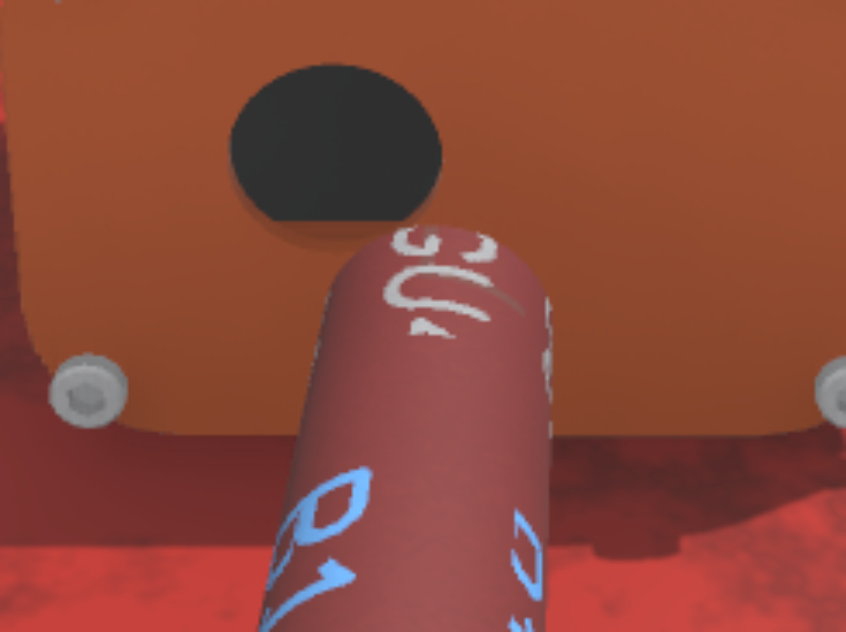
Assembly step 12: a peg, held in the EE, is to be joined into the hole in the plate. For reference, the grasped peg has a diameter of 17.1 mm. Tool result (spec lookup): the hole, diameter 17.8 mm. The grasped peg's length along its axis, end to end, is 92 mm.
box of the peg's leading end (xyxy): [324, 226, 552, 421]
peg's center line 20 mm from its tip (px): x=417, y=504
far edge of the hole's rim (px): x=329, y=252
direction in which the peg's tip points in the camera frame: [0.05, -0.34, 0.94]
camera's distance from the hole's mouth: 17.1 cm
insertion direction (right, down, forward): [0.00, -0.35, 0.94]
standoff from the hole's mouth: 19 mm
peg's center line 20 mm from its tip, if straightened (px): x=433, y=506

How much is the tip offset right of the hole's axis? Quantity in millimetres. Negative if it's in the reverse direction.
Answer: 9

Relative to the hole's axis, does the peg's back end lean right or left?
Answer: left

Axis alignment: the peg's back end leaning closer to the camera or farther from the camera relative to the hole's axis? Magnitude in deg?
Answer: 0.1 degrees closer

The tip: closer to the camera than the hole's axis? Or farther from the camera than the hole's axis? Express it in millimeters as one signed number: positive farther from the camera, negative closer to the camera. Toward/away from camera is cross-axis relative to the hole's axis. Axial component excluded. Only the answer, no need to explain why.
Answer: 2

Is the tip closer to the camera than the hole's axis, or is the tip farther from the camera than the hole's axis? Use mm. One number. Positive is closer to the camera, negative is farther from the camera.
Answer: -2
